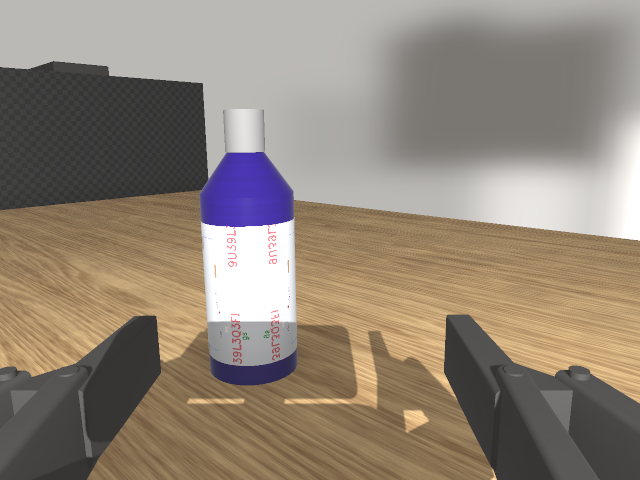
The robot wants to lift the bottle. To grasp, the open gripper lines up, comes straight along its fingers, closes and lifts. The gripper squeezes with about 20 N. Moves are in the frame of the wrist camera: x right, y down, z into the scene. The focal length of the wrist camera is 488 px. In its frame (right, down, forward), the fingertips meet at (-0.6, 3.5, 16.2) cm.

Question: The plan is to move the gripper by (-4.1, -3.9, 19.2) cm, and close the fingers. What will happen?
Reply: It's held firmly, and lifts cleanly.

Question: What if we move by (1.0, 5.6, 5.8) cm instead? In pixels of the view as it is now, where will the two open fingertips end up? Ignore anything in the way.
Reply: (223, 441) and (434, 441)

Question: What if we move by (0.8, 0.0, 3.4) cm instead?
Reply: (206, 326) and (444, 325)
